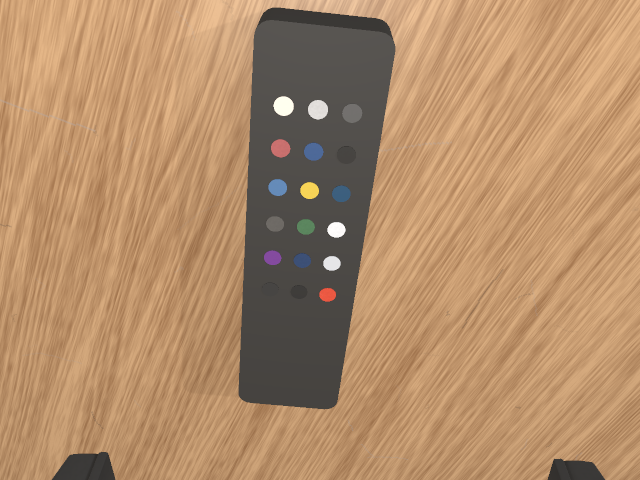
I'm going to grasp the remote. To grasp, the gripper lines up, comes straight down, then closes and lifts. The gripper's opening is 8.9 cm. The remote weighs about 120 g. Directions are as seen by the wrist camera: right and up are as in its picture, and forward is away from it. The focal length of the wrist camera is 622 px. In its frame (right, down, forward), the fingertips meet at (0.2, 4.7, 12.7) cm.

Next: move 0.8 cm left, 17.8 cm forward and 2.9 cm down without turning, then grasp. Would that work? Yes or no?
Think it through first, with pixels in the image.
Open fingertips: (216, 393) and (397, 396)
Their height above the table: 1.0 cm
Way in: clear.
The fingers overlap it by 0.9 cm from their tips.
They only catch its edge, so the first finger pushes it aside.
Answer: No
